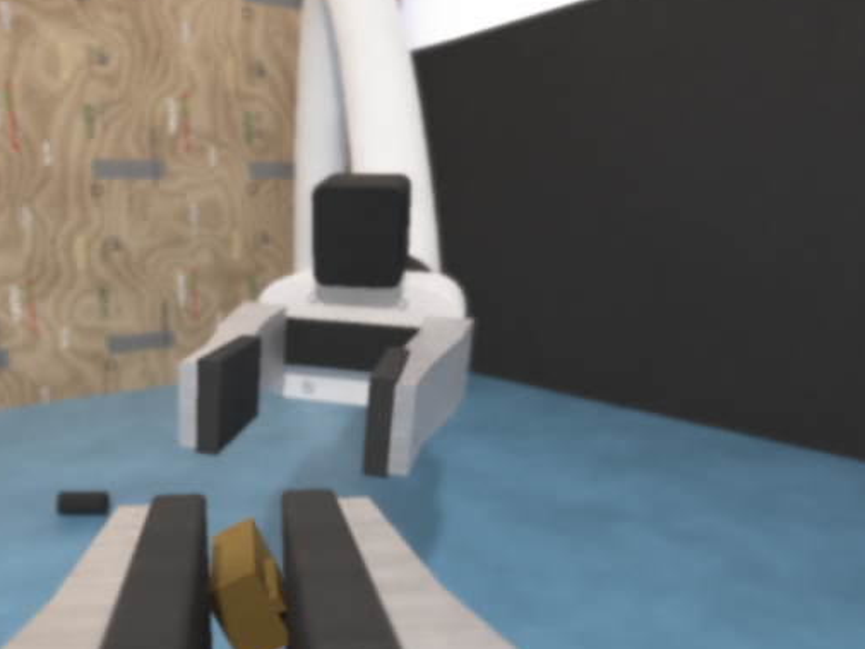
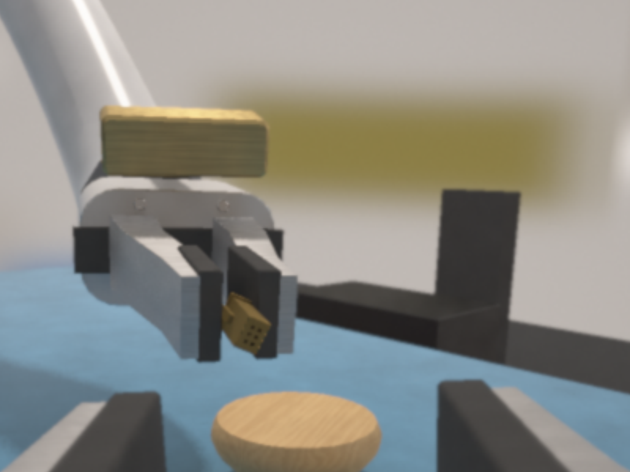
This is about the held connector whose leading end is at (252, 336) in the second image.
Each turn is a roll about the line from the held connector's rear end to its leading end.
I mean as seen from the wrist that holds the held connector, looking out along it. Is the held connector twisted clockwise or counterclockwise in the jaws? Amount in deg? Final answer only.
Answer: counterclockwise, 25 deg
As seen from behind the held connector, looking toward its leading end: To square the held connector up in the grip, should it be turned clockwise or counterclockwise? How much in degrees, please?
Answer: clockwise, 25 deg
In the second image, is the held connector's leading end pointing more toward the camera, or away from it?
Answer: toward
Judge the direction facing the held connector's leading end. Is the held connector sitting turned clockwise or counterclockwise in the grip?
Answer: clockwise
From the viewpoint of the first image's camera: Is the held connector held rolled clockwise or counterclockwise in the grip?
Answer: counterclockwise
